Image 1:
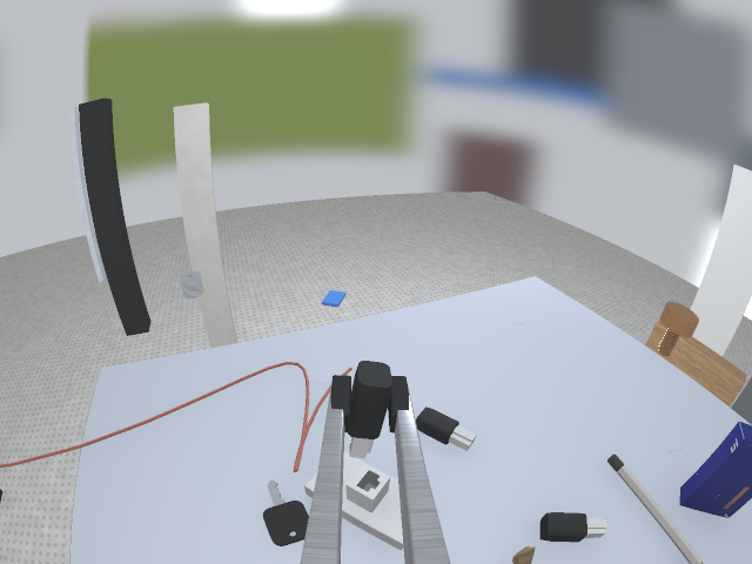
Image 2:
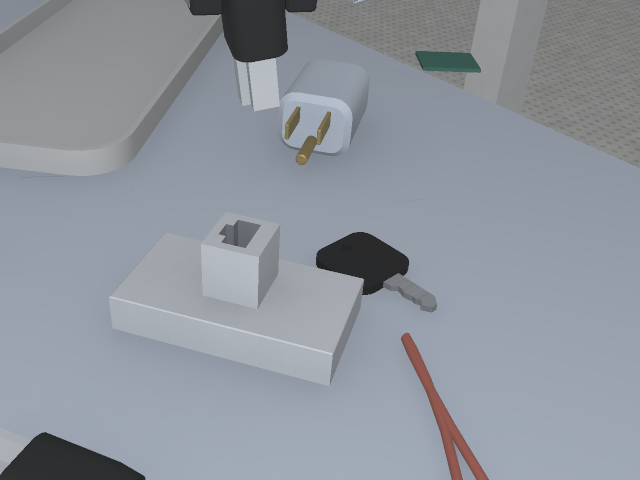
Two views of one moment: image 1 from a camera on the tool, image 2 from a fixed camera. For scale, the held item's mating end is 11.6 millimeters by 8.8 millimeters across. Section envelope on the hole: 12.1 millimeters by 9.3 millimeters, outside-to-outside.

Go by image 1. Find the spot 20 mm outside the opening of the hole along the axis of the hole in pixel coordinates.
(369, 461)

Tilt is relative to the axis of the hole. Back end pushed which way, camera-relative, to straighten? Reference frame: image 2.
Away from the camera.

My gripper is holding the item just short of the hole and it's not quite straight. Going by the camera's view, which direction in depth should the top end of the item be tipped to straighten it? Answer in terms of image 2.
Away from the camera

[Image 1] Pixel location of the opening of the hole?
(368, 480)

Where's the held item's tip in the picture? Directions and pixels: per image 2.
(261, 97)

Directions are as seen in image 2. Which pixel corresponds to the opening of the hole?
(241, 233)

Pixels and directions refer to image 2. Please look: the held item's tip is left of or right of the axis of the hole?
right

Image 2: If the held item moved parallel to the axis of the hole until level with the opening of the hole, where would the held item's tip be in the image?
(258, 222)

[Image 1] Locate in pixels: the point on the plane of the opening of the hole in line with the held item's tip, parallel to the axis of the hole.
(357, 487)

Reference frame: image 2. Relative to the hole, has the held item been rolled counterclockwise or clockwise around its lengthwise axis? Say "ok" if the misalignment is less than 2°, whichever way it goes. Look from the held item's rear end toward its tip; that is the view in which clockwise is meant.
counterclockwise

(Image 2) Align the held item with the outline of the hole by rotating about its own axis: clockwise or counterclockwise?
clockwise

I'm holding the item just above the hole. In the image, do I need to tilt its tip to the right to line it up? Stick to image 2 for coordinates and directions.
No

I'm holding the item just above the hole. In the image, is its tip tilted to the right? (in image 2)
Yes

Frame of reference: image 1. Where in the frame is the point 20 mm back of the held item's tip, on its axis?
(365, 415)

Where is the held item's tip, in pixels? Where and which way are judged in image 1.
(357, 448)

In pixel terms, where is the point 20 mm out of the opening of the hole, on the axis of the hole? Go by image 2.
(242, 170)

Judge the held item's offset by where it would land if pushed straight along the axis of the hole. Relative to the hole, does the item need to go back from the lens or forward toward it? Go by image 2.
Forward toward the lens, 5.6 mm.

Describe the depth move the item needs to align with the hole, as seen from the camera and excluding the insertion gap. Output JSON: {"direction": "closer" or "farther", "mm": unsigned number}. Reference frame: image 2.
{"direction": "closer", "mm": 5.6}

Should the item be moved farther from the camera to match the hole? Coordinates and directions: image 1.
Yes
